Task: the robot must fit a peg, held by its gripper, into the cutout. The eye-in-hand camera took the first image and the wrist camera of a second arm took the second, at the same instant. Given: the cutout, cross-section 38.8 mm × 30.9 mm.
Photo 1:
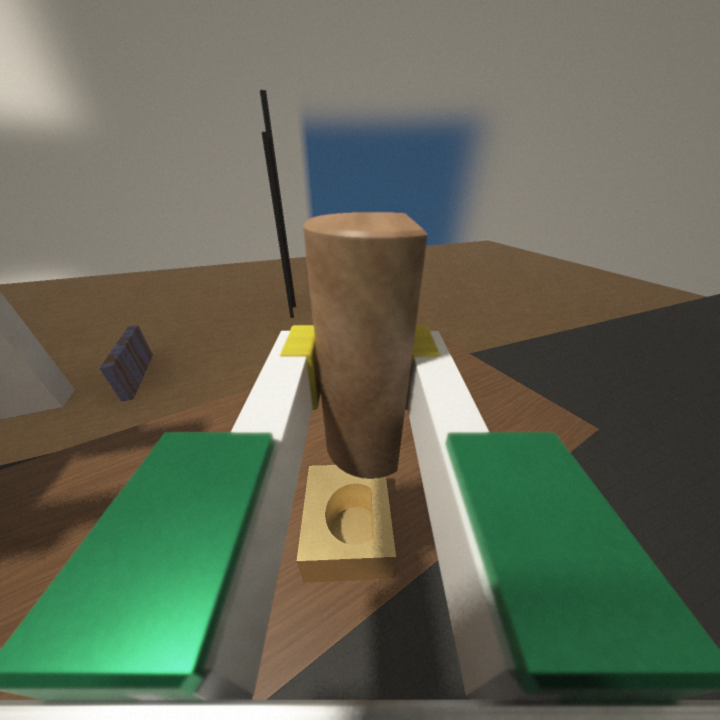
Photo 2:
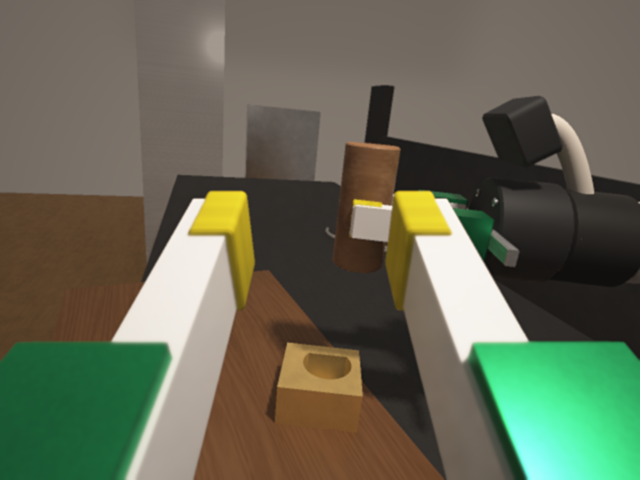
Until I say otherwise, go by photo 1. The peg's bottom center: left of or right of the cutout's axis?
right

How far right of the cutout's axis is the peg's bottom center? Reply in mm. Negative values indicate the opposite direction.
7

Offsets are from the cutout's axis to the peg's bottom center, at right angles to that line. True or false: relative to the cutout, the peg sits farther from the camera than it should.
False

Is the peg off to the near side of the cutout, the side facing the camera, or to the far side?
near

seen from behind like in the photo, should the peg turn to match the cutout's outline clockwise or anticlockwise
anticlockwise

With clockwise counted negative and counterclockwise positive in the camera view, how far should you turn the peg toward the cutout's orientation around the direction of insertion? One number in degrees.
+2°

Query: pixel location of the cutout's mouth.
[355, 511]

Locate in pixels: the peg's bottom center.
[369, 441]

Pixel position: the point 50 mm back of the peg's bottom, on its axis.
[371, 341]

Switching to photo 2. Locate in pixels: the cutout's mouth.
[327, 363]

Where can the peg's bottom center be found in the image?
[357, 263]

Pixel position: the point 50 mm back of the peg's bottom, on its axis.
[365, 197]

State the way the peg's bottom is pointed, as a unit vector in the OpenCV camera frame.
[-0.09, 0.95, 0.31]

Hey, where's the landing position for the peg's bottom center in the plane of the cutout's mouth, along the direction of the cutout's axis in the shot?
[344, 360]

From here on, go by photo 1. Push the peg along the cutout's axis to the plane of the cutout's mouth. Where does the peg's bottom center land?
[366, 533]

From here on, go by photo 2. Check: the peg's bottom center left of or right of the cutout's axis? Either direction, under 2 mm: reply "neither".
right

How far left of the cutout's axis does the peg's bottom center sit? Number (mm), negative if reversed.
-13
